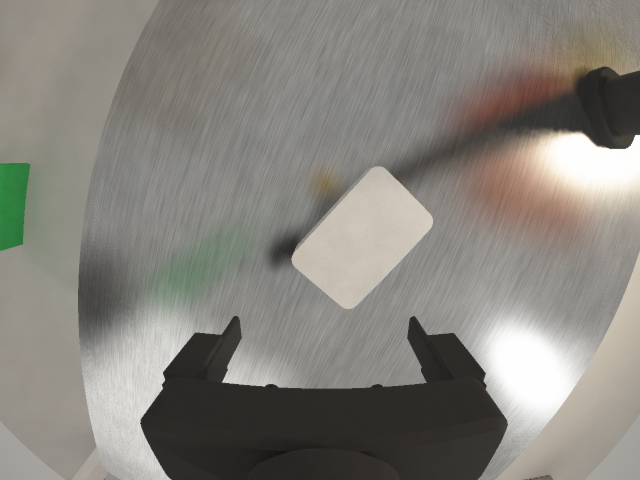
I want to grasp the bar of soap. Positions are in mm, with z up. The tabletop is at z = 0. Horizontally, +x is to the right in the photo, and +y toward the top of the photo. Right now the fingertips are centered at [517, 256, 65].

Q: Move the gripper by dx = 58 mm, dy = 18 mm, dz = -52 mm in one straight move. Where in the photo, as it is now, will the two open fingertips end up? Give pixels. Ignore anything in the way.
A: [341, 271] and [463, 268]

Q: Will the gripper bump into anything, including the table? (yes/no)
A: yes
